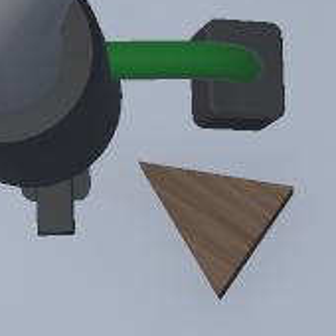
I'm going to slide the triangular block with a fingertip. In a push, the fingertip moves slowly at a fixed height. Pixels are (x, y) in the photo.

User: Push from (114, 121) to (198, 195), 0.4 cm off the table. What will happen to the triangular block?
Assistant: It slides, and turns counterclockwise by about 25° (seen from above).
